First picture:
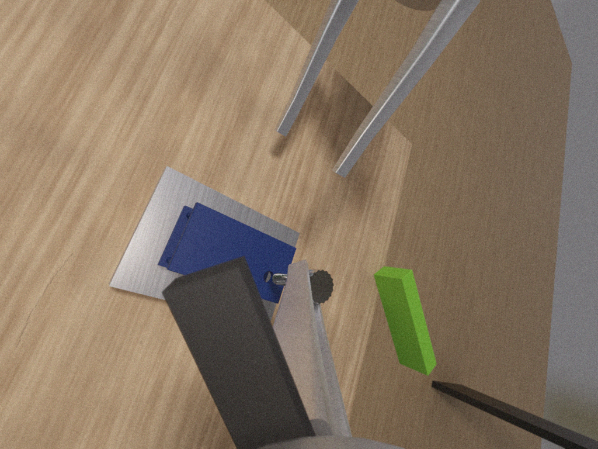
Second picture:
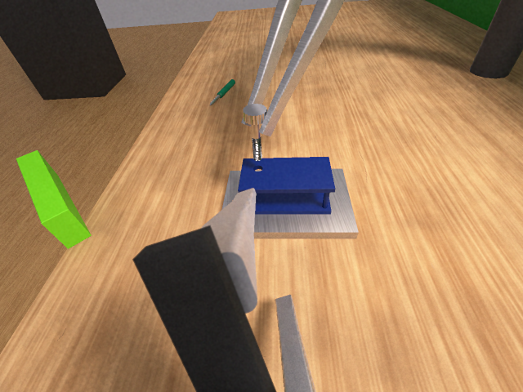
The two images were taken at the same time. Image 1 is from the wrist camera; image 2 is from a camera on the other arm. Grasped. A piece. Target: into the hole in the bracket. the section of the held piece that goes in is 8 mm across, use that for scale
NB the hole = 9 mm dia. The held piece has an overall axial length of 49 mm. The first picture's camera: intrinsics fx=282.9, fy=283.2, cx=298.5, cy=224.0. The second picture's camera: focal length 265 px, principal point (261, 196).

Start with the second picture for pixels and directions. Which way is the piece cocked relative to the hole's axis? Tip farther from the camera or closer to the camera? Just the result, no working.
farther

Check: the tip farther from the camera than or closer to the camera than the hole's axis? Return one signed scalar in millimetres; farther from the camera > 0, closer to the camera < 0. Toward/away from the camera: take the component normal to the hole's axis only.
0
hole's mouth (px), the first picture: (268, 277)
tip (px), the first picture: (276, 278)
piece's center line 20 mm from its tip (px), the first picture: (292, 281)
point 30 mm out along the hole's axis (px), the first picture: (291, 283)
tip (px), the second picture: (257, 158)
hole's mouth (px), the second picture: (258, 168)
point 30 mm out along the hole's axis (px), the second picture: (255, 141)
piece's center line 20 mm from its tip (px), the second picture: (256, 140)
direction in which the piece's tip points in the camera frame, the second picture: [0.04, 0.68, 0.74]
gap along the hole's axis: 12 mm
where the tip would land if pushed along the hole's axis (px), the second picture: (258, 168)
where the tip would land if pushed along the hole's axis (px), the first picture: (268, 276)

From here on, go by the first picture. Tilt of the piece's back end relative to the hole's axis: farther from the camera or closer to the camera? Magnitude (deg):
2° closer
